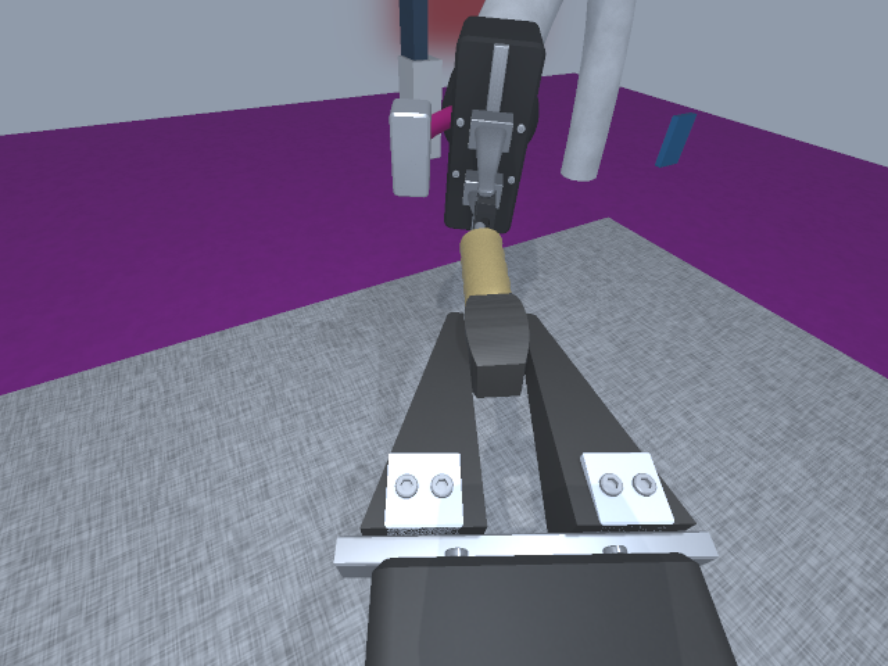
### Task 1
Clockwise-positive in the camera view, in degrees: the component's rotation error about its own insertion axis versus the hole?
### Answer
-7°
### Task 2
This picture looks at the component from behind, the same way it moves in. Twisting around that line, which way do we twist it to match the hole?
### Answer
Clockwise.
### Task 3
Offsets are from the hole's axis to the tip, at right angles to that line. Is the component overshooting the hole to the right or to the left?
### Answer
left
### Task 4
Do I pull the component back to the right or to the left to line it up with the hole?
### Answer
right
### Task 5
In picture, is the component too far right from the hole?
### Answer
No
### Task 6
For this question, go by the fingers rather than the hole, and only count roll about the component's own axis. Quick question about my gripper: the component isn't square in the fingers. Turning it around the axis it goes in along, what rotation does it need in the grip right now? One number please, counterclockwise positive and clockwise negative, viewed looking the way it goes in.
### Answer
-7°
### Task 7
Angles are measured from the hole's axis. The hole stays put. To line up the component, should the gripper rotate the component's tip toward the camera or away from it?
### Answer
Rotate the tip 3° away from the camera.
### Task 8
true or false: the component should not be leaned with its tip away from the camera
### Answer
false
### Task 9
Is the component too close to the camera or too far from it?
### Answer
Too close
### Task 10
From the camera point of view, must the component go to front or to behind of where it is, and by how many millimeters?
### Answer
To behind, 16 mm
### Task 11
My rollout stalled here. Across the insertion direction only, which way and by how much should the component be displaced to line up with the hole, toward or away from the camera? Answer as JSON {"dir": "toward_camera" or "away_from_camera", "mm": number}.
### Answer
{"dir": "away_from_camera", "mm": 16}
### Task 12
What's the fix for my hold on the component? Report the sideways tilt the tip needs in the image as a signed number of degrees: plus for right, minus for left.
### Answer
7°
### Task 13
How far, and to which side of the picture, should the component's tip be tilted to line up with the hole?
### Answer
7° to the right
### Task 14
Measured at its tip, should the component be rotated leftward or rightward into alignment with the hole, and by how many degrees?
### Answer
Rightward, 7°
